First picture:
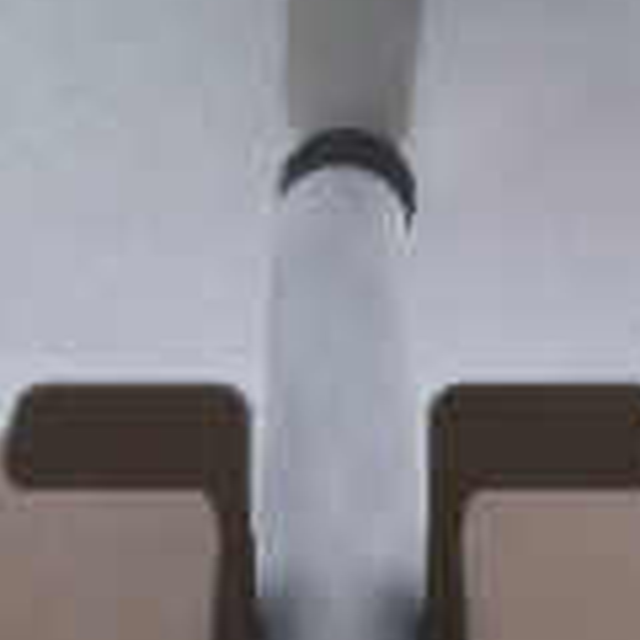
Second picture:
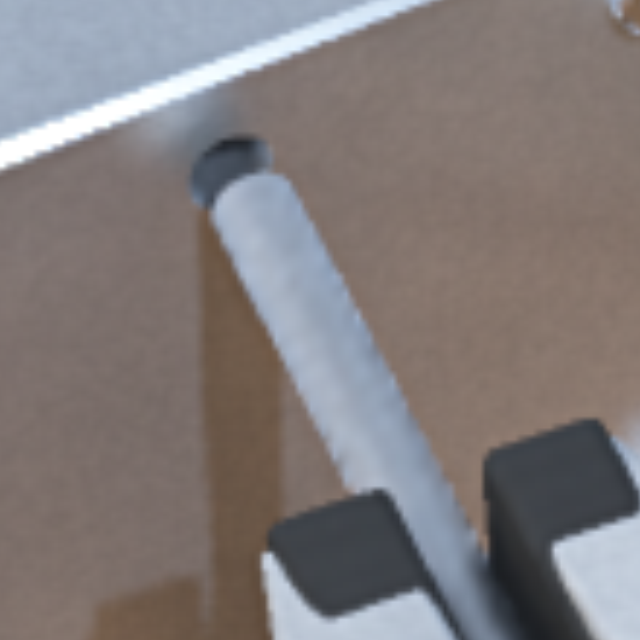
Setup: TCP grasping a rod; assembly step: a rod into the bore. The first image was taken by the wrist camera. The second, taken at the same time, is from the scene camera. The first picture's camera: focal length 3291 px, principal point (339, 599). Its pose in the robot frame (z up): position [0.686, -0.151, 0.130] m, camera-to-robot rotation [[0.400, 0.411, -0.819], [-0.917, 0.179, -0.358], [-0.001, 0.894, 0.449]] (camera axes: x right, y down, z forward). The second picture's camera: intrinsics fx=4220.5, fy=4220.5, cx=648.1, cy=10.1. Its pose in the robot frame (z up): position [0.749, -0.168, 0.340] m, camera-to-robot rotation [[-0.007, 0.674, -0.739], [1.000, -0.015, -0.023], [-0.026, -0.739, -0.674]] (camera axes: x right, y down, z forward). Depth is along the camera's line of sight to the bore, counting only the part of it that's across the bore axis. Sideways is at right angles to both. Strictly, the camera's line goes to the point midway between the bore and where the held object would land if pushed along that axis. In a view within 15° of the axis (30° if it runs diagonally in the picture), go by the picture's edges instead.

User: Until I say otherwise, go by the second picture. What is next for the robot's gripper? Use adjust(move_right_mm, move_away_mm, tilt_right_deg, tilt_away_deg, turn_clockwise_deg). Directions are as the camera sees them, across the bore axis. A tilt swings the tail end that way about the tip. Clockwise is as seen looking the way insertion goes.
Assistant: adjust(0.0, 0.2, 5, 3, 0)
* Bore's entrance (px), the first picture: (347, 194)
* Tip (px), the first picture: (339, 229)
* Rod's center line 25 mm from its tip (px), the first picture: (339, 529)
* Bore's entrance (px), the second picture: (230, 172)
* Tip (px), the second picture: (253, 206)
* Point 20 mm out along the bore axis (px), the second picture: (386, 396)
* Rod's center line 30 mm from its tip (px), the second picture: (444, 575)
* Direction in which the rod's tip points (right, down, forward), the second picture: [-0.39, -0.60, 0.69]
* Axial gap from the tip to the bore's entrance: 0.0033 m
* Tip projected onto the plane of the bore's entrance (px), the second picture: (229, 170)
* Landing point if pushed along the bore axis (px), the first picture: (349, 199)

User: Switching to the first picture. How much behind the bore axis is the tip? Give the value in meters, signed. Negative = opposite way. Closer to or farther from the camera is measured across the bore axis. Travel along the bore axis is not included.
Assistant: 0.0002

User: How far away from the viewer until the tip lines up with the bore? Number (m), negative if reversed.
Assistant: -0.0002
